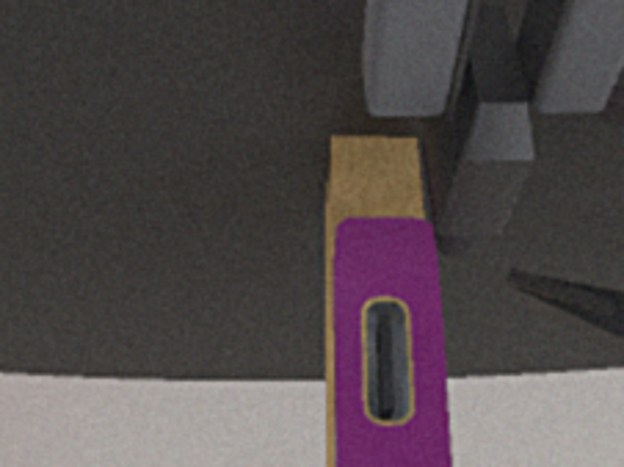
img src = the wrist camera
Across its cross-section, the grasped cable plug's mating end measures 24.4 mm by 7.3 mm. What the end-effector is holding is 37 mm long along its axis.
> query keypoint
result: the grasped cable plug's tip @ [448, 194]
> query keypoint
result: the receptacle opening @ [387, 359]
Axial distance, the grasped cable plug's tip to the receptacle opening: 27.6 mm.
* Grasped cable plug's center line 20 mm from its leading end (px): [470, 125]
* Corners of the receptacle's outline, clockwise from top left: [365, 300], [404, 300], [411, 420], [368, 421]
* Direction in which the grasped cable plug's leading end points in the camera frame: [-0.01, 0.57, 0.82]
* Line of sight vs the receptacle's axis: 24°
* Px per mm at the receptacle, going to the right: 5.2
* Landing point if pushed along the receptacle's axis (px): [426, 272]
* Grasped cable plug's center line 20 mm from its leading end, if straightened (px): [468, 121]

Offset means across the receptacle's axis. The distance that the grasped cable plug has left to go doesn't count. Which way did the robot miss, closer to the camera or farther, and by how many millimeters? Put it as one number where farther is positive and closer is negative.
+20.8 mm

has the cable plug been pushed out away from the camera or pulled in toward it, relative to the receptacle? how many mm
pushed out away from the camera, 20.8 mm

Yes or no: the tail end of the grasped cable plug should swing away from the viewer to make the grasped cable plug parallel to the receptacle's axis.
Yes

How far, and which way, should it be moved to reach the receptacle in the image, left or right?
2.8 mm left

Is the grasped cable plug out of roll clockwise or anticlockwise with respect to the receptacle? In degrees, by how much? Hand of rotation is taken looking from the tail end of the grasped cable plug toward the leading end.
Anticlockwise, 2°

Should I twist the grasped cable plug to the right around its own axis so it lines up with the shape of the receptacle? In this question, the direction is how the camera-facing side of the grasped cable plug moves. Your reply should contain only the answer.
No
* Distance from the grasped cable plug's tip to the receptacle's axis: 21.0 mm
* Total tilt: 3°
